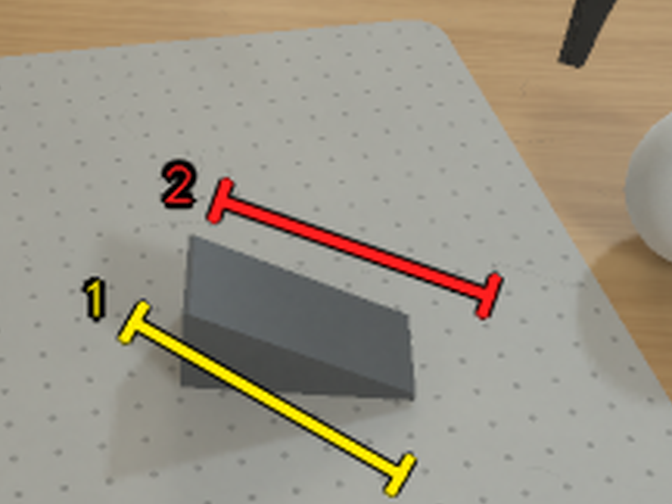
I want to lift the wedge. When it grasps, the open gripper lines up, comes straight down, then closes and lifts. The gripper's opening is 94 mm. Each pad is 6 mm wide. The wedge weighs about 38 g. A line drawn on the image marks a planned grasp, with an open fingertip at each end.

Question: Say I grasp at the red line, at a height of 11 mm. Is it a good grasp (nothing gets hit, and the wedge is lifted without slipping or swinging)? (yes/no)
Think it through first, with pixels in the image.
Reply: Open fingertips: [220, 200] and [489, 296]
Way in: clear.
Between the pads: nothing. They close 17 mm to the side of it.
Answer: no
